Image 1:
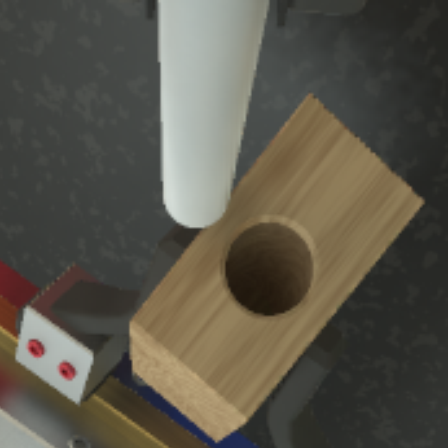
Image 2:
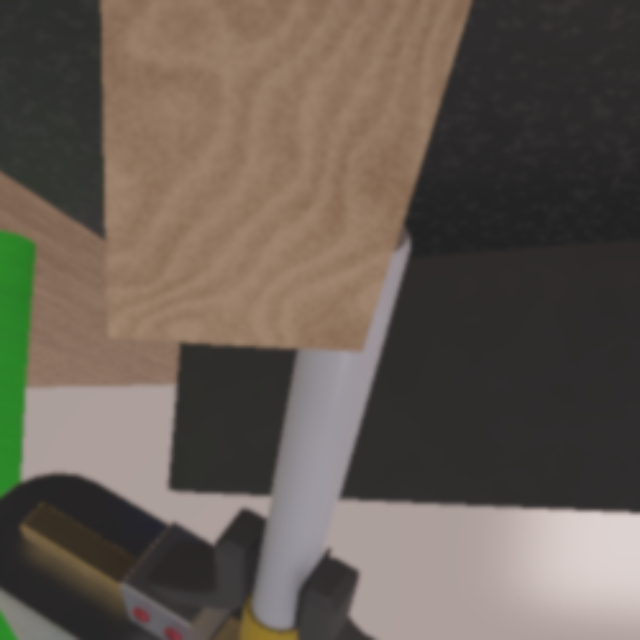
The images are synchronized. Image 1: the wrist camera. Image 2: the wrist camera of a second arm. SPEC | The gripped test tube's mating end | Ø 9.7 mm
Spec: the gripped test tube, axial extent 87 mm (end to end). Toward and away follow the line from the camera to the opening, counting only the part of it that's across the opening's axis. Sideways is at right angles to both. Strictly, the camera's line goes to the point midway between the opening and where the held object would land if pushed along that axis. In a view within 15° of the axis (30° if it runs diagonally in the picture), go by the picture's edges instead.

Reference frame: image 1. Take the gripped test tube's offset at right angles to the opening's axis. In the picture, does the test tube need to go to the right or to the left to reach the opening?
It needs to go to the right.
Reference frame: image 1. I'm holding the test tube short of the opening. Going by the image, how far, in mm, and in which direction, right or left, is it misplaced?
14 mm, left
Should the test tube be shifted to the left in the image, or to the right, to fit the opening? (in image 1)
It should be shifted to the right.
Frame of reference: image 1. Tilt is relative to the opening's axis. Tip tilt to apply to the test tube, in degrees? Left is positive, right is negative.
+2°
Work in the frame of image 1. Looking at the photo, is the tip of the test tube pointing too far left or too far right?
It's pointing too far right.
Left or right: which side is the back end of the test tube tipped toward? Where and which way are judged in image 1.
Left
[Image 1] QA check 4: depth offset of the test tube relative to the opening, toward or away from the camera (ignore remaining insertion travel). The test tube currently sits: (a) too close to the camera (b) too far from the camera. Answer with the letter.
b
